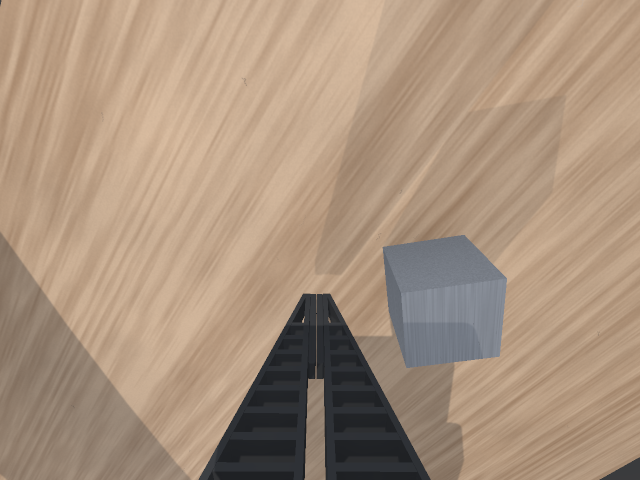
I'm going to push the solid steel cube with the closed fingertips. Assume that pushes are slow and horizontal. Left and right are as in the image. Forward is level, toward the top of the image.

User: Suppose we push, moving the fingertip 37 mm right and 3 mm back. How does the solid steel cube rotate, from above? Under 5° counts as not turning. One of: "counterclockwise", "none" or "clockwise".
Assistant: counterclockwise
